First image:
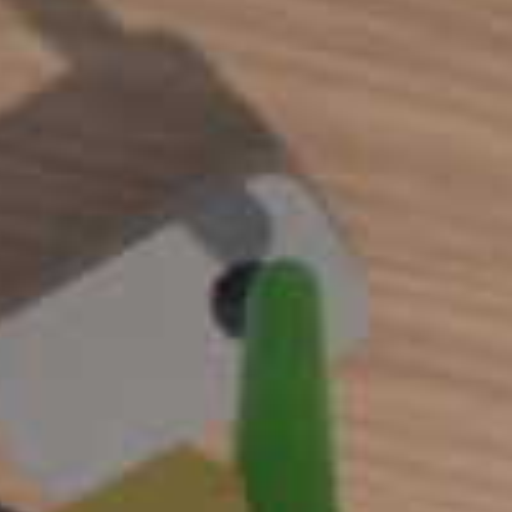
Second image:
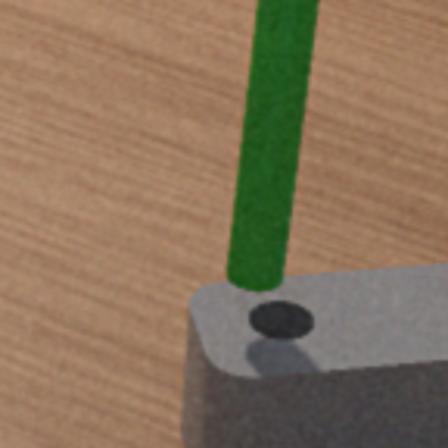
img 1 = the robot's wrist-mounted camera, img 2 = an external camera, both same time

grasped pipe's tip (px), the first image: (285, 294)
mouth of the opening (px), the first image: (250, 301)
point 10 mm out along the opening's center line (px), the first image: (250, 321)
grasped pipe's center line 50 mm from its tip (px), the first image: (283, 458)
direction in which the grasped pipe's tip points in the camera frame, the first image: [0.06, -0.11, 0.99]
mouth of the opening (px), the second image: (281, 320)
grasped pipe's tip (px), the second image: (254, 276)
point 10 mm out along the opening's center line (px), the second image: (286, 263)
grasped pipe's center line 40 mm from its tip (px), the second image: (284, 27)
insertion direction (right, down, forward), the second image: [-0.05, 0.84, 0.54]
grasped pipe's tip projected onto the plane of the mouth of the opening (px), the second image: (250, 324)
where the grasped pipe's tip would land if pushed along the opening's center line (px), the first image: (283, 279)
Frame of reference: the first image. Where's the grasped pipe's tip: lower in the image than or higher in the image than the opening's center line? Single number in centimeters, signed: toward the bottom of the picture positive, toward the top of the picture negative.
-0.28
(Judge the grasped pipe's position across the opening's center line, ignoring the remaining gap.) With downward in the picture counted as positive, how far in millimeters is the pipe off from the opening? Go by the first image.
-2.8 mm
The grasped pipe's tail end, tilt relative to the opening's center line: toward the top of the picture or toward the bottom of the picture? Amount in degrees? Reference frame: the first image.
down, 2.7°
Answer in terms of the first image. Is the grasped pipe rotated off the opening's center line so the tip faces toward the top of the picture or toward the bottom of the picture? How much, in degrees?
up, 2.7°
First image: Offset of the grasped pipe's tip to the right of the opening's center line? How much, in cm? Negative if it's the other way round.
0.40
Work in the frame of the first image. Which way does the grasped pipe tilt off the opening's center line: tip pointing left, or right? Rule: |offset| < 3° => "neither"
neither
